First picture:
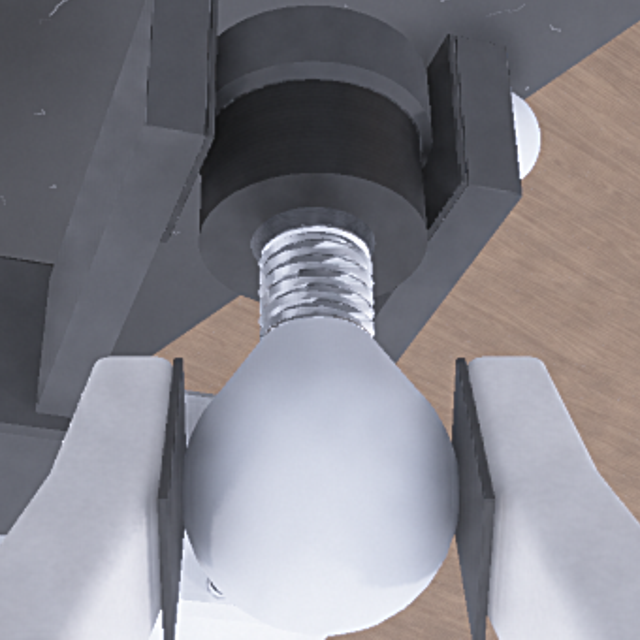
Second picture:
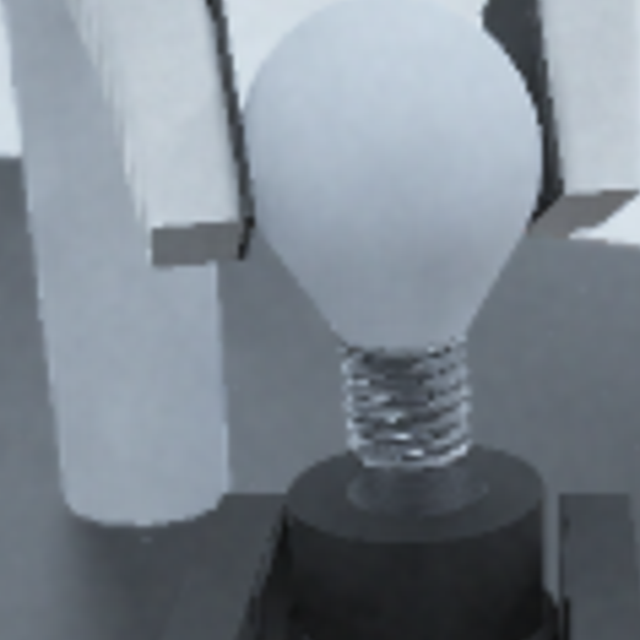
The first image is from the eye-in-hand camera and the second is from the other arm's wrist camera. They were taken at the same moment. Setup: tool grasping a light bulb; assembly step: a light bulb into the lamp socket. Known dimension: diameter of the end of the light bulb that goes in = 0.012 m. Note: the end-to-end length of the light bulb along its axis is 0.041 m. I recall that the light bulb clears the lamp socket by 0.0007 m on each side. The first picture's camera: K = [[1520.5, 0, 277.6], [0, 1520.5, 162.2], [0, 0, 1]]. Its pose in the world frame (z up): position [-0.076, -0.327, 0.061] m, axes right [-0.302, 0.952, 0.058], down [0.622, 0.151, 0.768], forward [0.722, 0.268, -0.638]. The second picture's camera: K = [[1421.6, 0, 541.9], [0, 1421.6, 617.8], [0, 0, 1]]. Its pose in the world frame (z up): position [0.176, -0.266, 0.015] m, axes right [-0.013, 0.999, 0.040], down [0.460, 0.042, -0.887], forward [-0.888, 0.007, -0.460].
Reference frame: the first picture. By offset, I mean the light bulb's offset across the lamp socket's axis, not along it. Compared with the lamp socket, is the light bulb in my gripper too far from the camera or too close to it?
It's too close to the camera.
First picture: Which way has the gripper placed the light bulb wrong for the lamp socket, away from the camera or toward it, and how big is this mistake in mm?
Toward the camera, 2.4 mm.
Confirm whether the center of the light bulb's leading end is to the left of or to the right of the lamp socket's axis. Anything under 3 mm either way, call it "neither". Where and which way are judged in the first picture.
neither
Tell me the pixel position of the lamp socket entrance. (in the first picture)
(313, 245)
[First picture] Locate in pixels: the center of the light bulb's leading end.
(315, 255)
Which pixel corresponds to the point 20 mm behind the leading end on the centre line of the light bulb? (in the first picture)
(318, 420)
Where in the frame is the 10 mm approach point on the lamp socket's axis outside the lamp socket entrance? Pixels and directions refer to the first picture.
(315, 322)
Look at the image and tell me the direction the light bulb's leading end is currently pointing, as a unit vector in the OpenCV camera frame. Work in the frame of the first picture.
[0.00, -0.77, 0.64]
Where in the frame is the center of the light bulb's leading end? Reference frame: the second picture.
(410, 449)
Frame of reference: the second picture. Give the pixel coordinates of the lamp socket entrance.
(415, 488)
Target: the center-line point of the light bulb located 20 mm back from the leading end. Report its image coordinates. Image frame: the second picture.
(397, 242)
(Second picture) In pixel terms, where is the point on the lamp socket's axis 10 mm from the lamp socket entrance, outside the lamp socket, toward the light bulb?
(410, 389)
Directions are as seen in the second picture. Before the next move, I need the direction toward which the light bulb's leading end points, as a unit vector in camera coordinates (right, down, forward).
[0.02, 0.88, 0.47]
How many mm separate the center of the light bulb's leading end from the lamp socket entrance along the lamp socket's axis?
3.1 mm
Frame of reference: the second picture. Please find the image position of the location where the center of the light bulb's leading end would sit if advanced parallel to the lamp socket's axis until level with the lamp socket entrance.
(411, 479)
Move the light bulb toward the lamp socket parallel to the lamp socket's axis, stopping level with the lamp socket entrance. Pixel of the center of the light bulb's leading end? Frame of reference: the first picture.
(314, 231)
